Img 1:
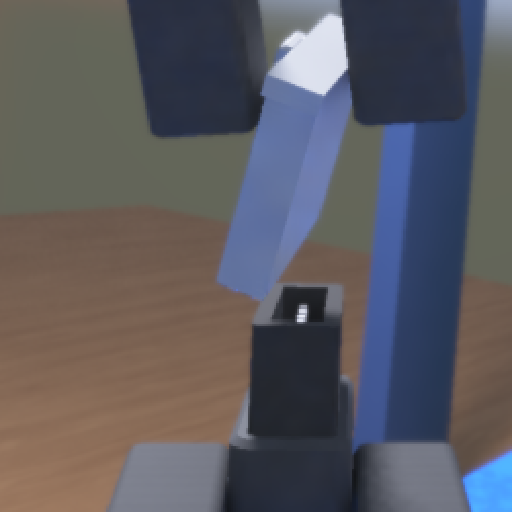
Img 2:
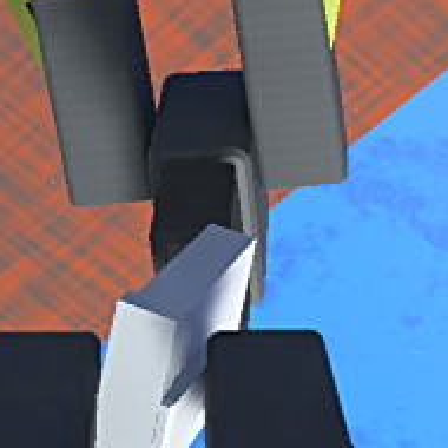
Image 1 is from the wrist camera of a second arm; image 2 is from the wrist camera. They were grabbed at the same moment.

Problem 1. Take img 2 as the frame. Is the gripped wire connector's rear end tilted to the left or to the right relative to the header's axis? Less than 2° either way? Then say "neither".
left

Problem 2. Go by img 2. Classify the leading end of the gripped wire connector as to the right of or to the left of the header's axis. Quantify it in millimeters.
1.9 mm right

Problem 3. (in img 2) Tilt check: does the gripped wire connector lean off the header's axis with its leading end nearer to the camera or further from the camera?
further

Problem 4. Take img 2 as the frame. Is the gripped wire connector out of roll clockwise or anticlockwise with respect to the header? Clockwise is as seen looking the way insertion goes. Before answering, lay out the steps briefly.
Across its leading end, its midline runs from (196, 300) to (240, 317)
Matched to the header, that would run from (195, 306) to (241, 311)
So it's rolled about 13° clockwise
Final answer: clockwise

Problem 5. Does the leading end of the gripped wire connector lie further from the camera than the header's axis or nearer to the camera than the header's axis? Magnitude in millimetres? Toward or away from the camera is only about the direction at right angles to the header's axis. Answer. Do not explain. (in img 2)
5.5 mm nearer

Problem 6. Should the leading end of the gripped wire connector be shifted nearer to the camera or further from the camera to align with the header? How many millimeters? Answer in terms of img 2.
5.5 mm further

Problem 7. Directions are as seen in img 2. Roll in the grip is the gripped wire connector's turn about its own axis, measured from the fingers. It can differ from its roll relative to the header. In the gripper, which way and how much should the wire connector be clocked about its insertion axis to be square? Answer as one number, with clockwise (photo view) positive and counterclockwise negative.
-10°

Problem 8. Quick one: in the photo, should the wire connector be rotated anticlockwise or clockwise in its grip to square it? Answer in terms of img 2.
It should be rotated anticlockwise in its grip.
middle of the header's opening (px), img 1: (301, 302)
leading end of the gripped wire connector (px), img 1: (269, 250)
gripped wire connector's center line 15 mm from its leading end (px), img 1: (309, 111)
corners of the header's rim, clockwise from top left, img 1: (283, 285), (328, 286), (323, 321), (270, 320)
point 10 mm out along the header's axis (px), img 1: (305, 197)
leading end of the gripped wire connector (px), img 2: (218, 308)
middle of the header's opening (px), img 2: (198, 304)
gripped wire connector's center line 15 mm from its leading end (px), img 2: (155, 381)
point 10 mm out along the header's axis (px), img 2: (188, 390)
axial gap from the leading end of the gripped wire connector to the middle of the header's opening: 5.7 mm
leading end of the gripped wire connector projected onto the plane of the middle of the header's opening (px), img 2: (222, 262)
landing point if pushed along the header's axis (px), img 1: (267, 313)

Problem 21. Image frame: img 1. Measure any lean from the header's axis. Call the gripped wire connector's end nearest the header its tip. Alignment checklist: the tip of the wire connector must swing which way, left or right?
right
